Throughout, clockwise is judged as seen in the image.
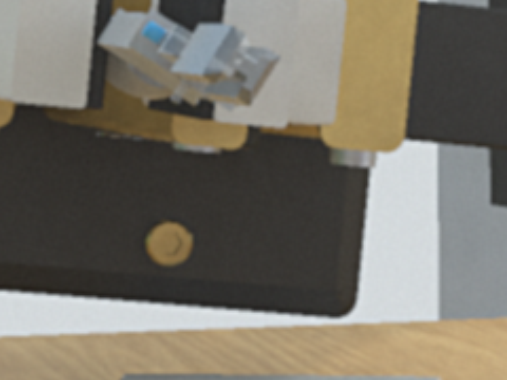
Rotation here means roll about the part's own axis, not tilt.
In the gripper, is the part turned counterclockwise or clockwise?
Clockwise
